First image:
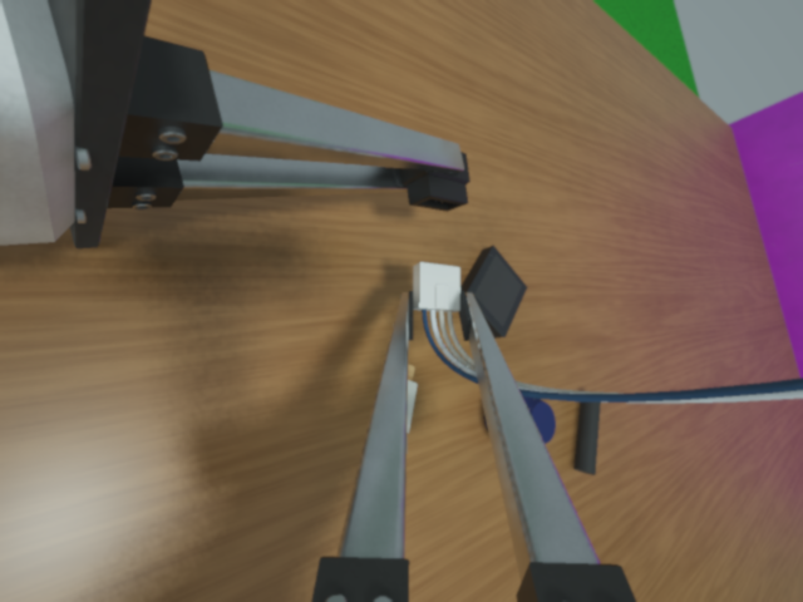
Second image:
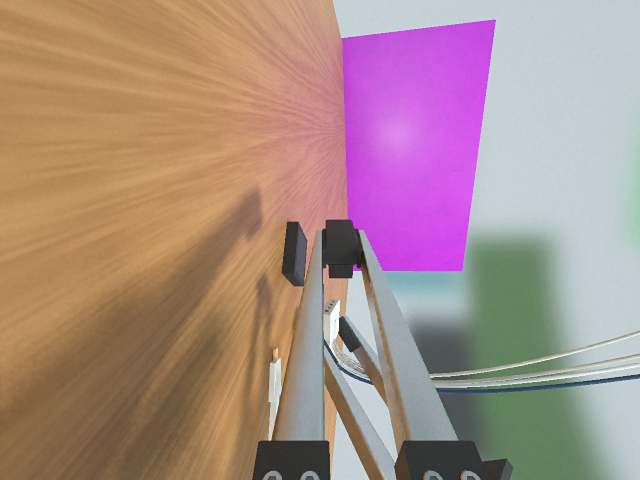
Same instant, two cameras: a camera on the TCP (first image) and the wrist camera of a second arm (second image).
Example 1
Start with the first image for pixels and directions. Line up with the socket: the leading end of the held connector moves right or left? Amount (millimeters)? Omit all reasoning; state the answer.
4.9 mm right
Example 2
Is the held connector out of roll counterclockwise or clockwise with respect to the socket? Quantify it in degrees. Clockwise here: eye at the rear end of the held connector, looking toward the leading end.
19° counterclockwise
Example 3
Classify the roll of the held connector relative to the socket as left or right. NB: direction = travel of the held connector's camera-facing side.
Left
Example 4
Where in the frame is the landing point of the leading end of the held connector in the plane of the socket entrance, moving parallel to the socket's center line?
(428, 207)
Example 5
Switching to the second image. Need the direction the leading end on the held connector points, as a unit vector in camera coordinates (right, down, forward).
[0.00, -0.97, -0.25]
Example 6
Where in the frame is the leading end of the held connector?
(329, 306)
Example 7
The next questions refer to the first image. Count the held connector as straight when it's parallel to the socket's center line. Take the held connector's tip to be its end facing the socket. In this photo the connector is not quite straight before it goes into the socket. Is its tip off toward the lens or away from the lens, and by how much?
Away from the lens, 8°
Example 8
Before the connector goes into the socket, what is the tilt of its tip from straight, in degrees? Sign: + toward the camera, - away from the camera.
-8°
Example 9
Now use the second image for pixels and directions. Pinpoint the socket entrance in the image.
(339, 266)
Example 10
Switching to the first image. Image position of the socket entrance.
(439, 204)
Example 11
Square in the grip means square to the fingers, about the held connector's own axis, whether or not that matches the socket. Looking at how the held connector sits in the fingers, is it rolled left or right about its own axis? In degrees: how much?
25° right
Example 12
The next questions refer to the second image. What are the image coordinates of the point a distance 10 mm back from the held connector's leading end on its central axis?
(329, 320)
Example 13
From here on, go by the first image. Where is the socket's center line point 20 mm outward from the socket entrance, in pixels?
(445, 249)
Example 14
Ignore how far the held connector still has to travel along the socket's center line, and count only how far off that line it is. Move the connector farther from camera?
No
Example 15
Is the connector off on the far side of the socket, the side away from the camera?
Yes
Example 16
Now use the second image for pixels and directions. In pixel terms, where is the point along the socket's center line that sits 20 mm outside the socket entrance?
(338, 295)
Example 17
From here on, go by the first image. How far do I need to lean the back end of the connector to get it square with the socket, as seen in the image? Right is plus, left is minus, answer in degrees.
7°
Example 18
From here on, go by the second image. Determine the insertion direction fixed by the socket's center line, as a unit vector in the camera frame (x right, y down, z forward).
[0.00, -0.91, -0.42]
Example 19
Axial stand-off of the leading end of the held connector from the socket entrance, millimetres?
26.6 mm
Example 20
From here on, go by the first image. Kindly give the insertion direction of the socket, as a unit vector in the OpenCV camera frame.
[-0.13, -0.99, 0.04]
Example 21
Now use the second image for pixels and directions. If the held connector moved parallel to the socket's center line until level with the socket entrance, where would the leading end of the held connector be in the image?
(330, 268)
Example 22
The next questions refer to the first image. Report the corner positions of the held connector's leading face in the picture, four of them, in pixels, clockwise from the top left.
(413, 265), (420, 261), (459, 267), (451, 270)
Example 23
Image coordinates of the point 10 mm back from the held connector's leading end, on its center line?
(436, 288)
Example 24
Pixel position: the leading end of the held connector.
(436, 266)
